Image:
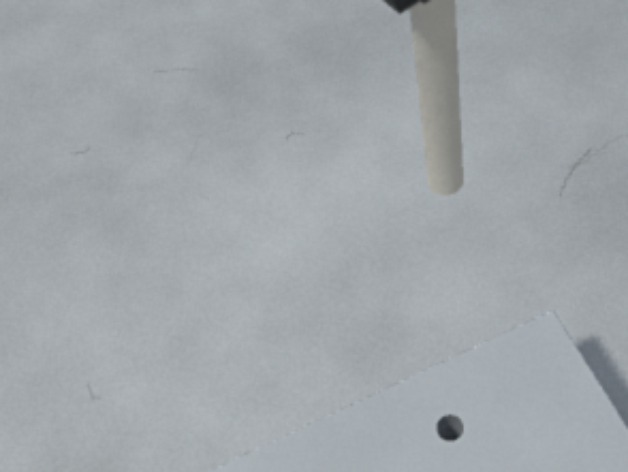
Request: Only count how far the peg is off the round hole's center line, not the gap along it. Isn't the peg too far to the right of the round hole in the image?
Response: Yes

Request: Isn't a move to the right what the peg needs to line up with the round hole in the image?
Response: No

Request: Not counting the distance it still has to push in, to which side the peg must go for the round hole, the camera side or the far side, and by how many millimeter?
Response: To the camera side, 1.3 mm.

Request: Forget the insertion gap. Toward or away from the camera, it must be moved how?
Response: Toward the camera

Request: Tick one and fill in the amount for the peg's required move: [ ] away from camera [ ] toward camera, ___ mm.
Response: Toward camera, 1.3 mm
